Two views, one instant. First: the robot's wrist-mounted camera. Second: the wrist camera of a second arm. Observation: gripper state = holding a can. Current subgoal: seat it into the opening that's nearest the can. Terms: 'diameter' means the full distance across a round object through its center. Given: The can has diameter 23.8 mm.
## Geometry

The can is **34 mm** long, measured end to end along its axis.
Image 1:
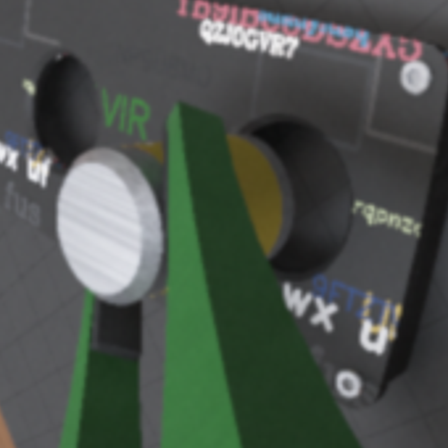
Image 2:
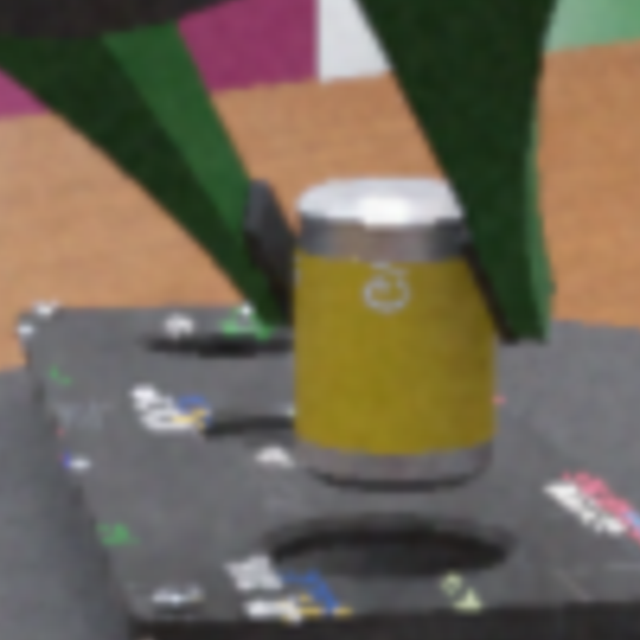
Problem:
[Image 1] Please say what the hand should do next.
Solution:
It's lined up and straight, so push it straight in.

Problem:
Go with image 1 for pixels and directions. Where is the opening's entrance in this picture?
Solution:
(280, 199)

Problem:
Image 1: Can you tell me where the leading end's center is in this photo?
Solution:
(247, 198)

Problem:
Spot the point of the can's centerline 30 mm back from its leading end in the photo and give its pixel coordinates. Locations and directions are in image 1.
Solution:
(119, 224)

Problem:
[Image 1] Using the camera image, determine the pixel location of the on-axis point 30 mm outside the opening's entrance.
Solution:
(164, 224)

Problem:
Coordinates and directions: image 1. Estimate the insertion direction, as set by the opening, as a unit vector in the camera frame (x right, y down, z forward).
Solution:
[0.73, -0.02, 0.69]

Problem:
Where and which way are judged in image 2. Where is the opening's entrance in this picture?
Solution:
(390, 544)

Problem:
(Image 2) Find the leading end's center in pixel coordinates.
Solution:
(395, 474)

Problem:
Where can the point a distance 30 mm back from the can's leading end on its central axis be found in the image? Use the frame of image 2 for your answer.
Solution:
(396, 226)

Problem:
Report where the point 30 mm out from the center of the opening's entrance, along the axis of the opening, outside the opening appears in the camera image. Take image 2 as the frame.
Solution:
(391, 298)

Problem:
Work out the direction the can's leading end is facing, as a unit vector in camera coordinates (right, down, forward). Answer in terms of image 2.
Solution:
[0.00, 0.99, 0.17]

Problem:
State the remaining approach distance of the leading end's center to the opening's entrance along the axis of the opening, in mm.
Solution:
8.3 mm

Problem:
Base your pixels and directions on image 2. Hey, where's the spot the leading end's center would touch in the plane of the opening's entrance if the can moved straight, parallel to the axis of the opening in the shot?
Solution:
(394, 541)

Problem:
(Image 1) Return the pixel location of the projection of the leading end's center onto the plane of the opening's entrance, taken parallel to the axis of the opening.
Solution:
(275, 192)
